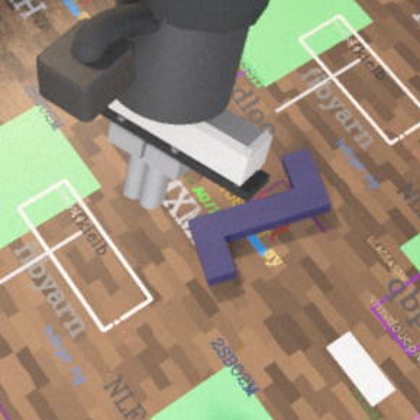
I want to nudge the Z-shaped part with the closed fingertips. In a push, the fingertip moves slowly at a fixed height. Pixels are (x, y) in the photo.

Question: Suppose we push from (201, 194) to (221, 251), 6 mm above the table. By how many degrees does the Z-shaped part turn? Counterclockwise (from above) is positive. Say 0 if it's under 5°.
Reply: 32
